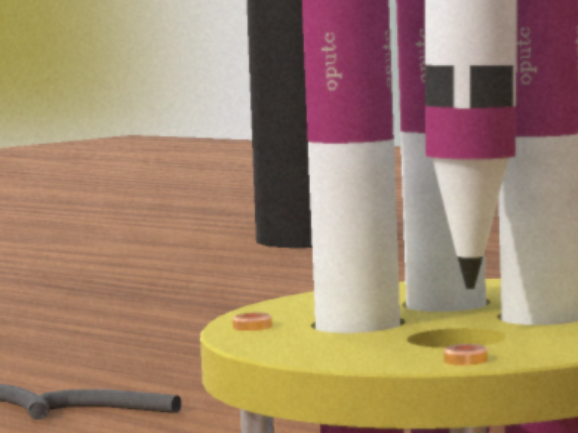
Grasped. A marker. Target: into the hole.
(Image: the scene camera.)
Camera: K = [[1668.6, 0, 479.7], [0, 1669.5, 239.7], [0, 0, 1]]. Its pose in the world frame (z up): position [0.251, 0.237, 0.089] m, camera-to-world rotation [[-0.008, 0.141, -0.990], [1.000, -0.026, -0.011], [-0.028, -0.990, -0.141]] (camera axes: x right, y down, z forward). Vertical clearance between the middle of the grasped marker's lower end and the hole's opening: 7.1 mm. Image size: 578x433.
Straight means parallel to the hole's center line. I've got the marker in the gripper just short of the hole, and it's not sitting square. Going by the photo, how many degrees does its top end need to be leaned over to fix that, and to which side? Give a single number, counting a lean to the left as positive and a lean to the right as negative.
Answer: 2°
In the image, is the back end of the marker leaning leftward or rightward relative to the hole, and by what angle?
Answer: Rightward, 2°
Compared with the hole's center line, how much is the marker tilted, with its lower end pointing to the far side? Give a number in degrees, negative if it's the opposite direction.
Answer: 0
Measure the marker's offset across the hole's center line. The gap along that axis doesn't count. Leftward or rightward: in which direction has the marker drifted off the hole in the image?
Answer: Rightward
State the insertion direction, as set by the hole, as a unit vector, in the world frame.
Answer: [0.00, 0.00, -1.00]
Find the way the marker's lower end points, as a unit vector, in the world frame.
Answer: [0.01, -0.03, -1.00]
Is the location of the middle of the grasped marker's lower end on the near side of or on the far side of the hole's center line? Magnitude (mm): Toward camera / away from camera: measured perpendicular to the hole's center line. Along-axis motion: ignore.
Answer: far side, 0.7 mm
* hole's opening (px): [456, 337]
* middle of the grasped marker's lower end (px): [470, 288]
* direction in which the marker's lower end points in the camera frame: [0.00, 0.99, 0.13]
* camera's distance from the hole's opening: 24.3 cm
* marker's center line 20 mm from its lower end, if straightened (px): [466, 150]
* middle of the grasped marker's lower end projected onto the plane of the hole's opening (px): [471, 336]
